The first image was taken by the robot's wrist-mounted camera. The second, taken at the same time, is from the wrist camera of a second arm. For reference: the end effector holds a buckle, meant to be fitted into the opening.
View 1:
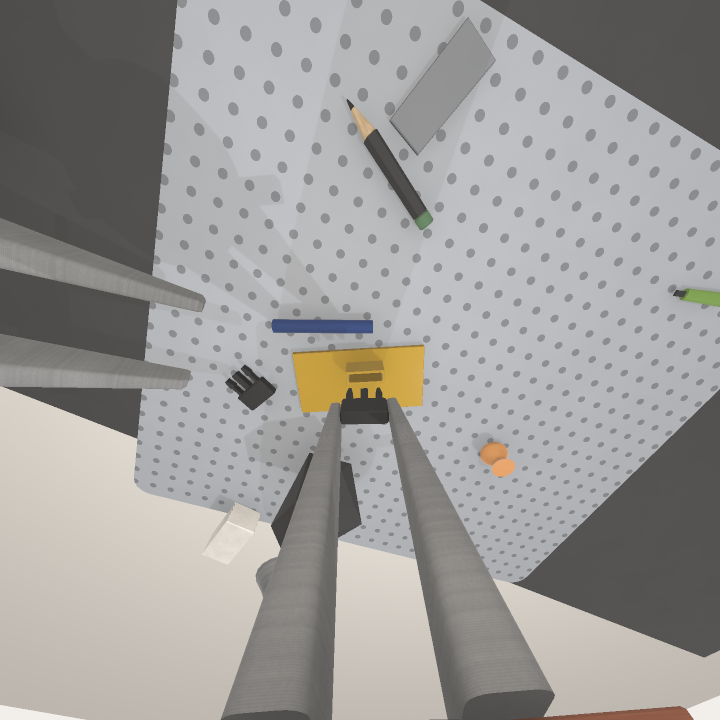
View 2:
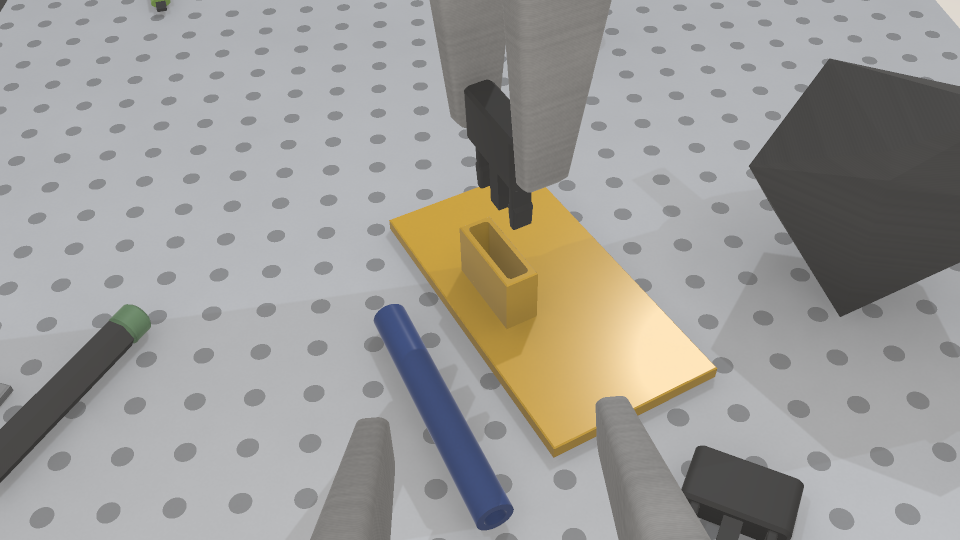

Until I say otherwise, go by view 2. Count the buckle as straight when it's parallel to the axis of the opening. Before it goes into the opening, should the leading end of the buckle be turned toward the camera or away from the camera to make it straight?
toward
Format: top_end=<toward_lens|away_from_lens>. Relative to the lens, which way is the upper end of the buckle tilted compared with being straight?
top_end=toward_lens
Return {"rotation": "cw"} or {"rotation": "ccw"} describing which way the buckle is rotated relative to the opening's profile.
{"rotation": "cw"}
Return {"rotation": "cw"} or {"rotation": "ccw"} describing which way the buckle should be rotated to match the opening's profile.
{"rotation": "ccw"}
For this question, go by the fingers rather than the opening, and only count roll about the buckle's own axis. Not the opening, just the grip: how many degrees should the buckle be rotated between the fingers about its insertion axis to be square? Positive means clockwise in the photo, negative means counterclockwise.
-3°
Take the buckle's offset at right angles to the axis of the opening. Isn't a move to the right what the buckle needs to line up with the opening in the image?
No
